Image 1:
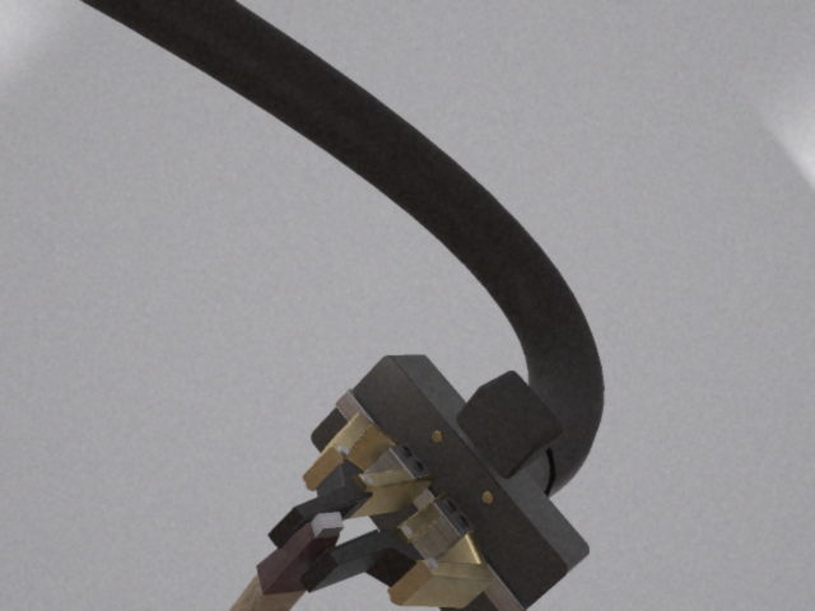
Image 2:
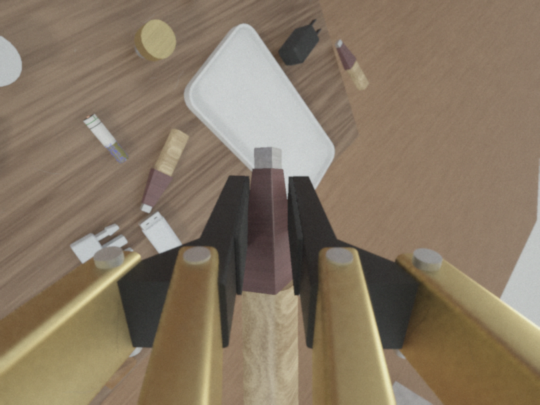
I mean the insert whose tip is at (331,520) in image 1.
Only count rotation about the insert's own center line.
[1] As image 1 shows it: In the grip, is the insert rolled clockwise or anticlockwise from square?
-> Clockwise

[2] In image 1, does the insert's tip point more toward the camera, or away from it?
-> Toward

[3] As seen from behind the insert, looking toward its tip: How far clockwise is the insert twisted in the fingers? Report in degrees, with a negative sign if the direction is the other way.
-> -22

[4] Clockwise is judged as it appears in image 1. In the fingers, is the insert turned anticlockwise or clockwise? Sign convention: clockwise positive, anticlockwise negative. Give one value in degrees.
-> +22
